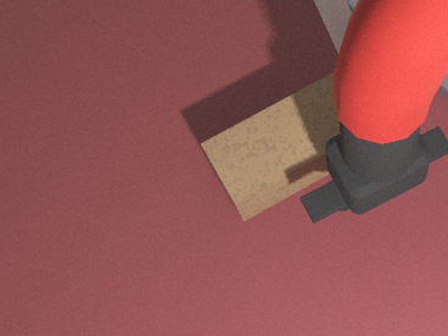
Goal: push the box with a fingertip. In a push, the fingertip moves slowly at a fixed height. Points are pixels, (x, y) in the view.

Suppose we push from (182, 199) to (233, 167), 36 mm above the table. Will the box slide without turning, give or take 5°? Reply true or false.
true
